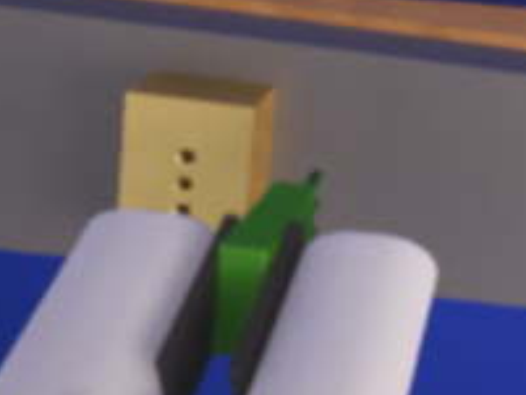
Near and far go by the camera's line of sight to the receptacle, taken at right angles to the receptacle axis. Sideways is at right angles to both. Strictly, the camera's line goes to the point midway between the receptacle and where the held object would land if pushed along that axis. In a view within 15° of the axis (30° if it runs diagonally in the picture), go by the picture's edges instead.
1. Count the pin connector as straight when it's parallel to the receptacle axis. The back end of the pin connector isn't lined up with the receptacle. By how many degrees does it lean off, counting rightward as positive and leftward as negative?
-2°

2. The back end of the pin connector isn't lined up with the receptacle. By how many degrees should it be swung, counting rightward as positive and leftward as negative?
+2°

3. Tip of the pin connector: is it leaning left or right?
Right.

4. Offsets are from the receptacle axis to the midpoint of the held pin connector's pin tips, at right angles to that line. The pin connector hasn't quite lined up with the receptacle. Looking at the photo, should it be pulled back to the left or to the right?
It should be pulled back to the left.
